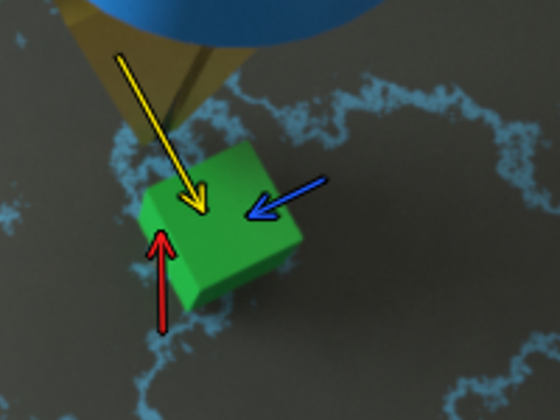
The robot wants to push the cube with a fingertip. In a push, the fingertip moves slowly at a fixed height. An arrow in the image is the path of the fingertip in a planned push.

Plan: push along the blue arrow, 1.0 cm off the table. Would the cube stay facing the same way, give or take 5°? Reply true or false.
true
